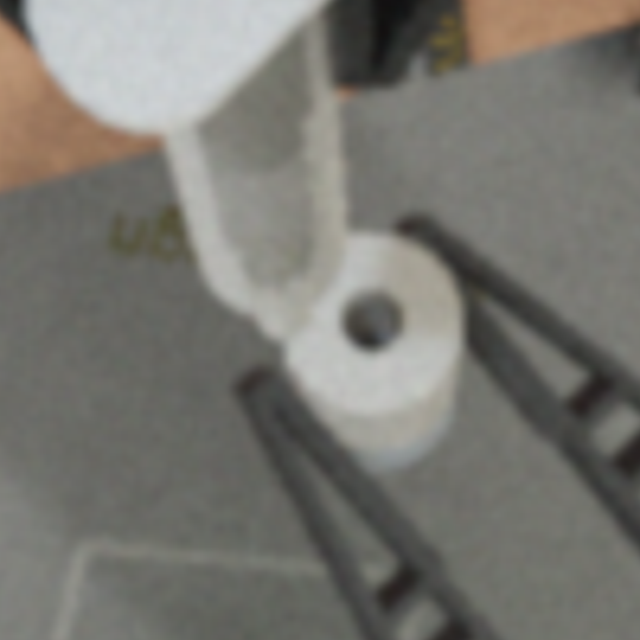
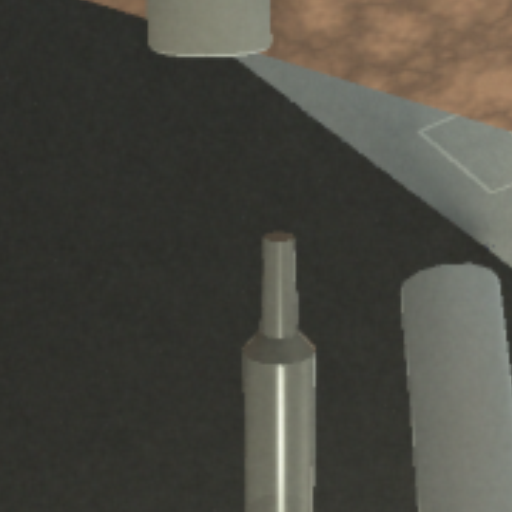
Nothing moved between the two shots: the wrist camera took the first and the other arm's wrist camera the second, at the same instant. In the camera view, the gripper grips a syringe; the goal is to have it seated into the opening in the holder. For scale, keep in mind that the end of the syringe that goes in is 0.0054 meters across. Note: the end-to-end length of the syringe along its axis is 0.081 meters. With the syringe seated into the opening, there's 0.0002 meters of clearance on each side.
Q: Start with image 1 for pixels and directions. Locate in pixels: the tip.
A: x=285, y=311
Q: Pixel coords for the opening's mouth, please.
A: x=371, y=320
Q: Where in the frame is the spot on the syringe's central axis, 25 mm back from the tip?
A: x=265, y=204
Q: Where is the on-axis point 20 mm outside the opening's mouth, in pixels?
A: x=366, y=249
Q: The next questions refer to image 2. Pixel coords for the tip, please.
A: x=279, y=236
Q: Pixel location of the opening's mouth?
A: x=210, y=47
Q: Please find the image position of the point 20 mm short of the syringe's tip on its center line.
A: x=279, y=367
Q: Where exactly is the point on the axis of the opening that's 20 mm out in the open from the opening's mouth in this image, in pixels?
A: x=214, y=199
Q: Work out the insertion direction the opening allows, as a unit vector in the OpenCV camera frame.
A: [0.00, -0.89, -0.45]
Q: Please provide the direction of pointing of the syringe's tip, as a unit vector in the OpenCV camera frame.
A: [0.00, -0.89, -0.45]
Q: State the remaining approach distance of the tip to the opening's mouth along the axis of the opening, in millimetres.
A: 25 mm
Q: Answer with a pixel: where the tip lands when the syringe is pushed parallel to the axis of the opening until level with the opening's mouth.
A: x=278, y=47
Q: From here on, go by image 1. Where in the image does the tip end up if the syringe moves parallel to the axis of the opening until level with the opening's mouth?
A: x=301, y=393
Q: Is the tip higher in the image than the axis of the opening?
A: No
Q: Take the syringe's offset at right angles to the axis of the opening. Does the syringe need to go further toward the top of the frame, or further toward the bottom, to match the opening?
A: Further toward the top
